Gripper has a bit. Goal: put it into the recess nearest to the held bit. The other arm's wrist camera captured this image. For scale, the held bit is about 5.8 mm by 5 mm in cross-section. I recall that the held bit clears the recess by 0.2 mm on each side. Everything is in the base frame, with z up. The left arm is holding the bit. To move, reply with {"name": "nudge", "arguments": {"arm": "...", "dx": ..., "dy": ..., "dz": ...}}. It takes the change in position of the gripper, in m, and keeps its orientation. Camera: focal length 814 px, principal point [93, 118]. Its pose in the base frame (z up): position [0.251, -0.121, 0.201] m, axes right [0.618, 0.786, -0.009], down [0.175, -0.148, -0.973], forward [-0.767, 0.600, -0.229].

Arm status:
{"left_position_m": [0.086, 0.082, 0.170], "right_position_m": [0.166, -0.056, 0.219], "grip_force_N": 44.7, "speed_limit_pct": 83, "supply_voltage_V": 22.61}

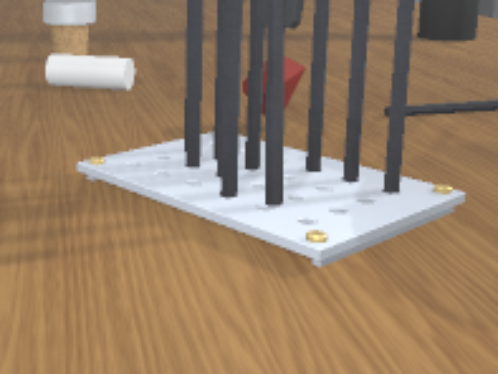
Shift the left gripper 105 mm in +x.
{"name": "nudge", "arguments": {"arm": "left", "dx": 0.105, "dy": 0.000, "dz": 0.000}}
